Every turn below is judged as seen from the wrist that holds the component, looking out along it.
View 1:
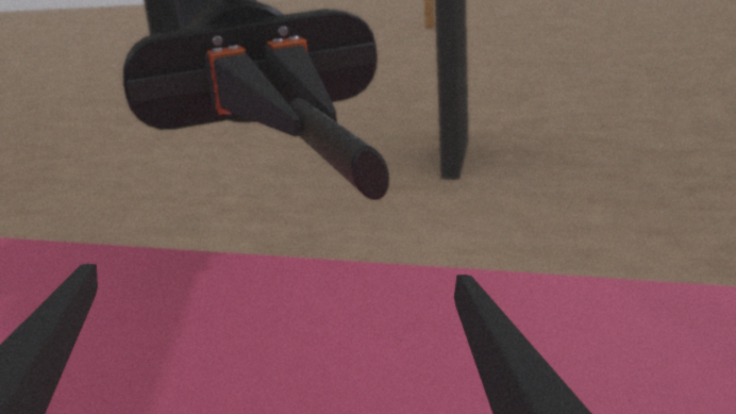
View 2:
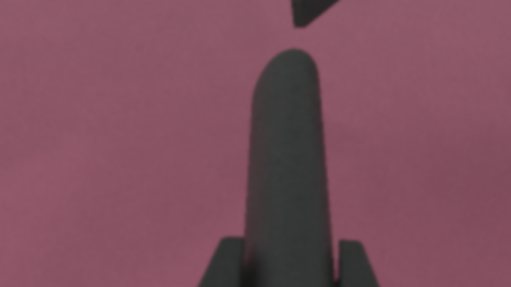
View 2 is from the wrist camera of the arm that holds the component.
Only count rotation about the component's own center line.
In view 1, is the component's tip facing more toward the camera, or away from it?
Toward
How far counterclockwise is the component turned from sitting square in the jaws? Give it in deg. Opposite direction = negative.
-14
